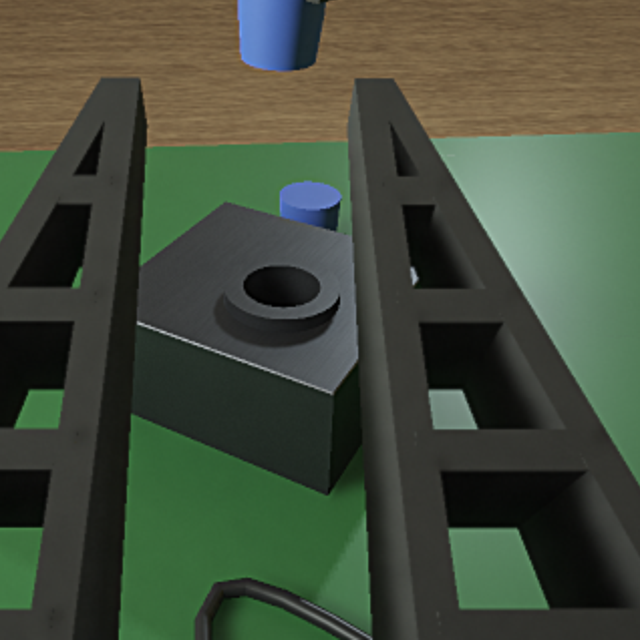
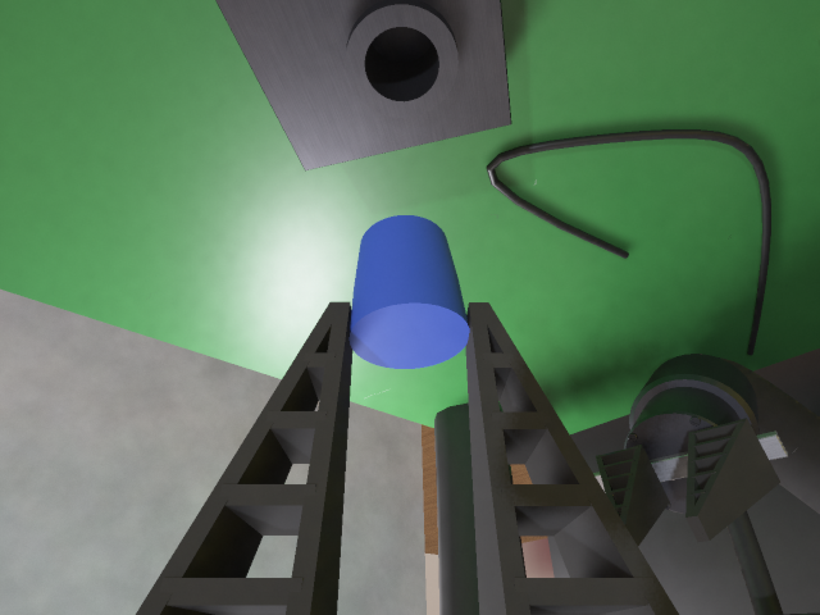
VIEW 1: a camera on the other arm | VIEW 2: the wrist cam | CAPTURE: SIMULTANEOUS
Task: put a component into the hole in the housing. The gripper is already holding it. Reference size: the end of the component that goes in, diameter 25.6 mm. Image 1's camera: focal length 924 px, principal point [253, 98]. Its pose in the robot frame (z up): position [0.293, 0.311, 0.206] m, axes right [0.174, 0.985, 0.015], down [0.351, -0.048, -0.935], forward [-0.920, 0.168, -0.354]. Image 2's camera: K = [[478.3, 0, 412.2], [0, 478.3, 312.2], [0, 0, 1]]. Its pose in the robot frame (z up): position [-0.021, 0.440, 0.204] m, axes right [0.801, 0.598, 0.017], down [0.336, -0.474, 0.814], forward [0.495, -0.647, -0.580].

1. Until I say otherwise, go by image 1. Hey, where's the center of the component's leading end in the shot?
[278, 57]

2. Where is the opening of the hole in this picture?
[281, 285]

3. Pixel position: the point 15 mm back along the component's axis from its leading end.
[281, 10]

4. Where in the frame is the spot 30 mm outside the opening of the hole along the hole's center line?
[284, 206]

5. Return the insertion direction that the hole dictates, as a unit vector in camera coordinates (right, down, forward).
[-0.01, 0.94, 0.35]

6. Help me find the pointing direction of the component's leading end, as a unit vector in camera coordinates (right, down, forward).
[-0.05, 0.93, 0.37]

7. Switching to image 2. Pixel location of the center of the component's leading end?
[403, 247]

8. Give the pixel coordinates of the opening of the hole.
[402, 66]

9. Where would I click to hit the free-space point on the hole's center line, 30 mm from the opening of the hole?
[402, 115]

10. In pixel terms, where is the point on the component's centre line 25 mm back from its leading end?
[409, 327]

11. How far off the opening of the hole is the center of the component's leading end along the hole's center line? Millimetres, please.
82 mm

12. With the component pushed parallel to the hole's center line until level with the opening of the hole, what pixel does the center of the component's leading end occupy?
[402, 79]

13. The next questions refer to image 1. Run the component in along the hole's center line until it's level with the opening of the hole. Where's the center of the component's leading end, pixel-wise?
[272, 291]

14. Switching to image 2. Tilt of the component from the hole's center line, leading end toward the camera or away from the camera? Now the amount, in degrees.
0 deg

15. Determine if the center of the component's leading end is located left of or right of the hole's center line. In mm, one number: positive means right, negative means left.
0

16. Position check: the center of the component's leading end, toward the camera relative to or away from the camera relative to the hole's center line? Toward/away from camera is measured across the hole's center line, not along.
Away

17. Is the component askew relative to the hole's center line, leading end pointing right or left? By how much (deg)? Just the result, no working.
Left, 2 deg

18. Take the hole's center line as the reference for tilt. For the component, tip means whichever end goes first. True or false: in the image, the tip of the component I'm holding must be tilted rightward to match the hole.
True

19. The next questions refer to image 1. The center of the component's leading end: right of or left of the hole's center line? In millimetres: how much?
Left, 3 mm

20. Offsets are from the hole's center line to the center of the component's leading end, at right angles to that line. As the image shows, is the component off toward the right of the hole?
No
